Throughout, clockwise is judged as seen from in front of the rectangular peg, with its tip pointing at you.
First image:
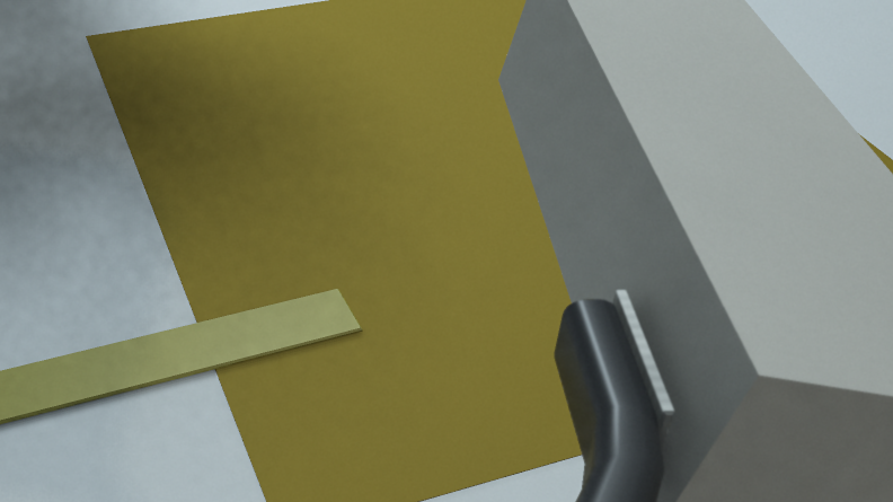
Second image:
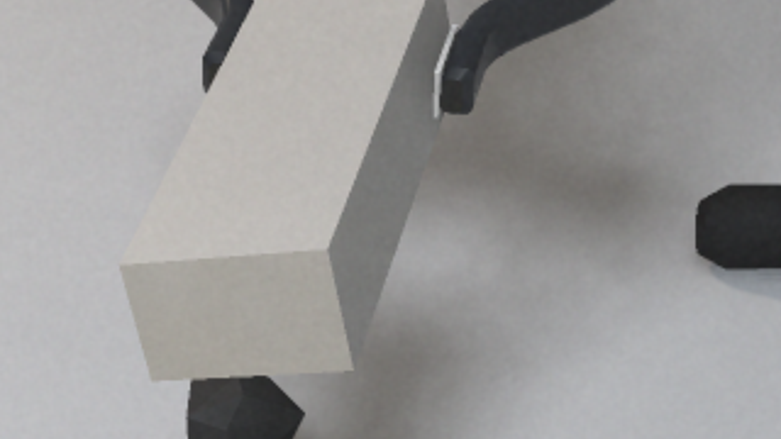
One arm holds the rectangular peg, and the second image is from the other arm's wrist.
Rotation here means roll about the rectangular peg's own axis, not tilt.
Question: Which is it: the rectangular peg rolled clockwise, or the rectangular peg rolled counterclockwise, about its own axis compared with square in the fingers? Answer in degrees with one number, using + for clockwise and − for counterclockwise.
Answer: -11
